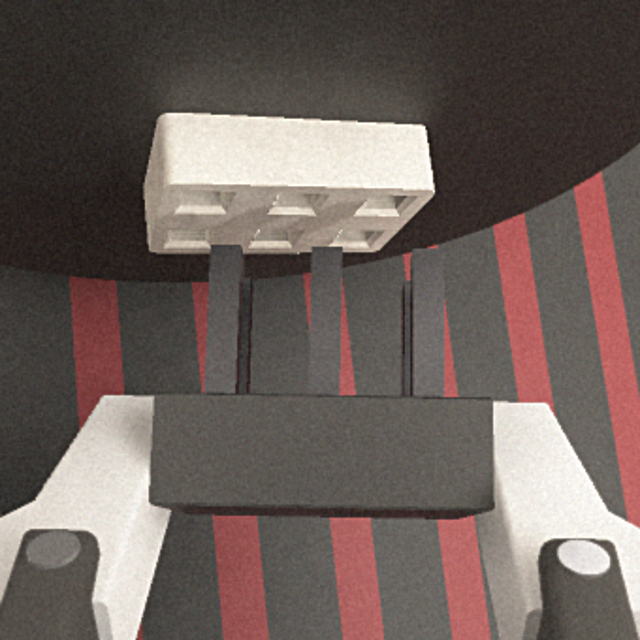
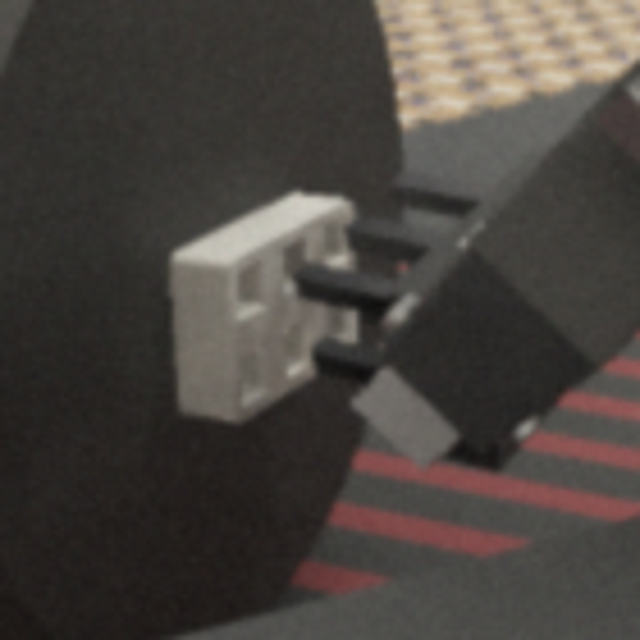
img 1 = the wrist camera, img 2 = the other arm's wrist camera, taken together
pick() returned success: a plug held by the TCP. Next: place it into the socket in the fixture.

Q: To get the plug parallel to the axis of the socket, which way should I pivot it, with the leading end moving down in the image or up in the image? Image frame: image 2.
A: Down
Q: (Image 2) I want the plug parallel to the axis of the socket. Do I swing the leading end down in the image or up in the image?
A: Down
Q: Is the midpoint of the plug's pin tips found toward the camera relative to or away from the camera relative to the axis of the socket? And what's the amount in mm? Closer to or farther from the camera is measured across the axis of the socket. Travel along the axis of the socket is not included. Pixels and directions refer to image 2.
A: Away, 0.9 mm
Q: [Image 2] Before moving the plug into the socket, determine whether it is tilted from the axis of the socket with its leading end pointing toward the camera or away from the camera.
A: Away
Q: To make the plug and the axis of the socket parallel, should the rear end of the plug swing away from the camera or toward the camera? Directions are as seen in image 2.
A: Away
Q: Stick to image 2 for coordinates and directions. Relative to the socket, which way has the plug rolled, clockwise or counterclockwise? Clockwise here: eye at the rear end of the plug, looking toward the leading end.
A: Counterclockwise
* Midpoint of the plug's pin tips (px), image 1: x=327, y=268
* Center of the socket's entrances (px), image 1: x=286, y=222
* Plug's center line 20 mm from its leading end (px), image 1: x=324, y=423
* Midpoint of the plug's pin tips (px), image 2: x=360, y=269
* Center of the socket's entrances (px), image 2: x=296, y=307
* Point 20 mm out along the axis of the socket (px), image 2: x=428, y=326
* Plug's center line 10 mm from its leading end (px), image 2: x=422, y=283
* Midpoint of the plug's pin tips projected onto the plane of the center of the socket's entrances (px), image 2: x=305, y=262
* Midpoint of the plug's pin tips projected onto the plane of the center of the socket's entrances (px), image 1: x=320, y=205
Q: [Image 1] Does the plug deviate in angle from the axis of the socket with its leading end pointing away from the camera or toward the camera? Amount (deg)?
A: Away, 1°
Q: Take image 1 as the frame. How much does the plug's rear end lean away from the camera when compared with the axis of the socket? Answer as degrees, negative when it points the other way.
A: -1
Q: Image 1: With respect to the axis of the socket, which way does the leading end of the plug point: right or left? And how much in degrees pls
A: Right, 8°
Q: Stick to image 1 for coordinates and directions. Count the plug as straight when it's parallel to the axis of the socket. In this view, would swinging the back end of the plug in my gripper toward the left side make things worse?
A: Yes
